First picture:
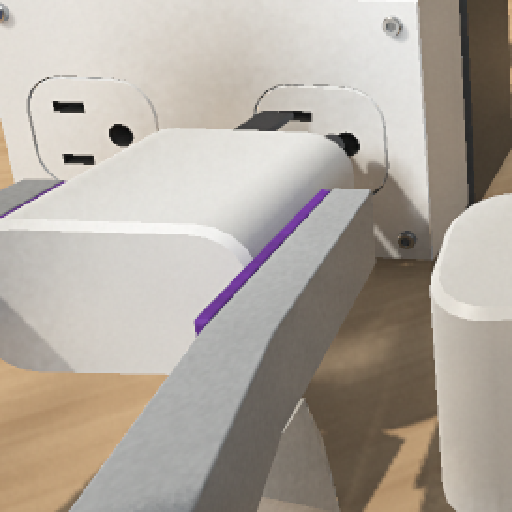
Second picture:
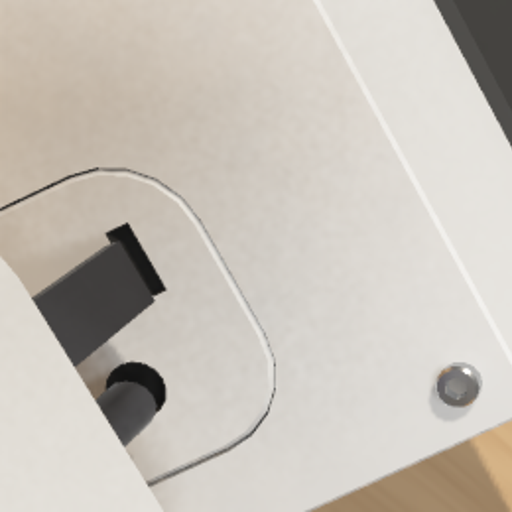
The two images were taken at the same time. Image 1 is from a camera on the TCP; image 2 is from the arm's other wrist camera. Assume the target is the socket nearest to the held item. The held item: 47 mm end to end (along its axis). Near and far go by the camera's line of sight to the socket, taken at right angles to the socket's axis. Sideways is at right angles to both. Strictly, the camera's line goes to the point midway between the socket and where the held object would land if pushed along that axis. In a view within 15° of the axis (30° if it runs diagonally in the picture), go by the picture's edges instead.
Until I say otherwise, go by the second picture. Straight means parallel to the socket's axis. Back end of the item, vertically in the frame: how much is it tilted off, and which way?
3°, down

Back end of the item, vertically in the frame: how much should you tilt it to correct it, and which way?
3°, up

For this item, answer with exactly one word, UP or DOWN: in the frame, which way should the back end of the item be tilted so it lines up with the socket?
UP

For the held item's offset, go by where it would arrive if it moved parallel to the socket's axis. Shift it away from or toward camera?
Away

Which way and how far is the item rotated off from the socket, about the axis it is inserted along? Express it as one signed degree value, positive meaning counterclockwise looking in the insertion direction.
-2°
